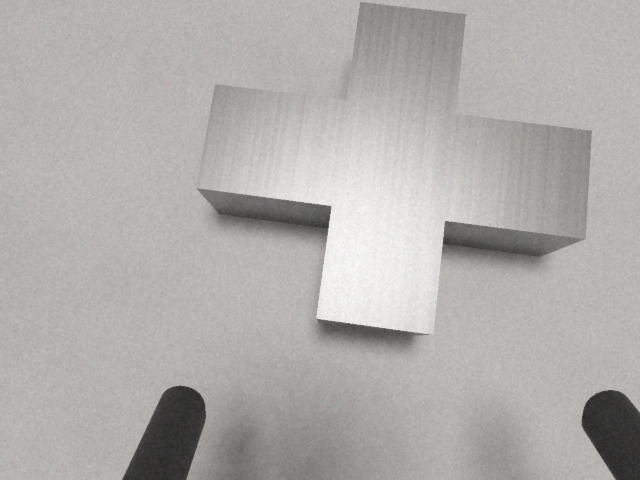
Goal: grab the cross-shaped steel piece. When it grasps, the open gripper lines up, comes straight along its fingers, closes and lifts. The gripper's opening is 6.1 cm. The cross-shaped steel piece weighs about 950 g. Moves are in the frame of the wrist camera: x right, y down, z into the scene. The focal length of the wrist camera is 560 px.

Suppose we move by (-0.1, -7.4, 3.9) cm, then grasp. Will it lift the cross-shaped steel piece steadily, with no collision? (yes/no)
no

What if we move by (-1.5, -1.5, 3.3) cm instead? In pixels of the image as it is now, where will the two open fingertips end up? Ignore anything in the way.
(169, 296) and (445, 298)

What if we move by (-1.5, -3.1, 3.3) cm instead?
(166, 223) and (441, 225)

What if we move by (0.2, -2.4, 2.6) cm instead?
(242, 256) and (536, 258)

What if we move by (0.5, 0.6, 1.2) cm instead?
(246, 423) and (578, 427)
